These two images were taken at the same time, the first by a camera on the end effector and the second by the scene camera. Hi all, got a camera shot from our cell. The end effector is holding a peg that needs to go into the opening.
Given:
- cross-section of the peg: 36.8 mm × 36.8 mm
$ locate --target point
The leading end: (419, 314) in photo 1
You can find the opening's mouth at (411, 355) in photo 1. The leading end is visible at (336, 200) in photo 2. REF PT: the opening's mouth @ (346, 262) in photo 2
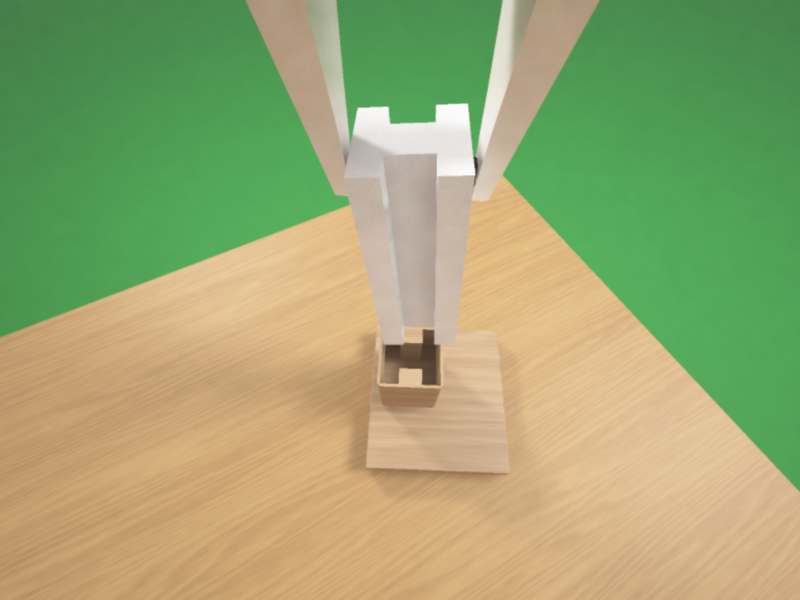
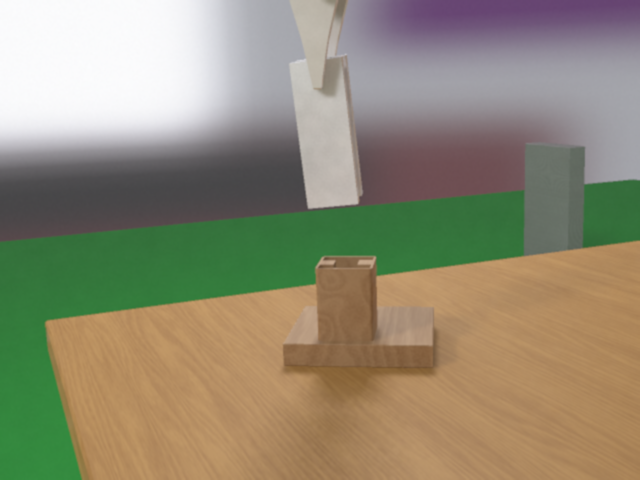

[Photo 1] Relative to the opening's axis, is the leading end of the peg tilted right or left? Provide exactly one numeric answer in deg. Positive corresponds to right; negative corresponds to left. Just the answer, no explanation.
5
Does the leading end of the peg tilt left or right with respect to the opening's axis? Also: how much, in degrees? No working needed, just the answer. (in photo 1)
right, 5°
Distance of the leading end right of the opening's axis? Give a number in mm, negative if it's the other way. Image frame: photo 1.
2.8
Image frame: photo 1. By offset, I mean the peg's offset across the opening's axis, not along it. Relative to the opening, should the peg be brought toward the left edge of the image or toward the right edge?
It should be brought toward the left edge.
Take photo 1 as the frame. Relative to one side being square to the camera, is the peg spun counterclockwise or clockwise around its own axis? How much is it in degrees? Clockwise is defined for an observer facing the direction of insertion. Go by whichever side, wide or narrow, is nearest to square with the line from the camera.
clockwise, 3°
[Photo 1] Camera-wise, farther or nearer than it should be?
Farther
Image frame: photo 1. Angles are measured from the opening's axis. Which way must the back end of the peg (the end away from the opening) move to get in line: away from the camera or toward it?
Toward it
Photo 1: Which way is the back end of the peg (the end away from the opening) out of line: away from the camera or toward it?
Away from the camera
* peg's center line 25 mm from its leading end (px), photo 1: (418, 287)
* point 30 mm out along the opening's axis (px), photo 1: (412, 337)
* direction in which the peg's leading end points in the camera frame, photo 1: [0.06, 0.55, 0.83]
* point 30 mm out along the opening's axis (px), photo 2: (345, 223)
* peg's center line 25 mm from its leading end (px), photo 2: (331, 167)
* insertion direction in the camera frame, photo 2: [0.04, 0.98, 0.19]
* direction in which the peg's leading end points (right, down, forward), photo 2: [0.12, 0.96, 0.25]
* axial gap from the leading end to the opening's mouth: 46.5 mm
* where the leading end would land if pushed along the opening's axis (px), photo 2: (337, 261)
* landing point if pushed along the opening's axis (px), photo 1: (416, 345)
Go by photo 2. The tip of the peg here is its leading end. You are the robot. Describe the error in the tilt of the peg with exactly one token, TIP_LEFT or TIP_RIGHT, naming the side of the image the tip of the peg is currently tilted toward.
TIP_RIGHT
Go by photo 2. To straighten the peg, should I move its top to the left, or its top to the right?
Top to the right
